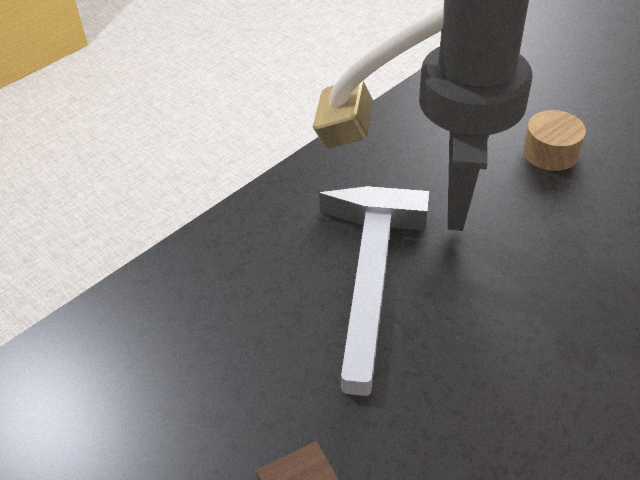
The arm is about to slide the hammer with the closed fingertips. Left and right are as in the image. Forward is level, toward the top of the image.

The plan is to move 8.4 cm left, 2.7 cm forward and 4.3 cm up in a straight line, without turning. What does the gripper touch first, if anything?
The hammer
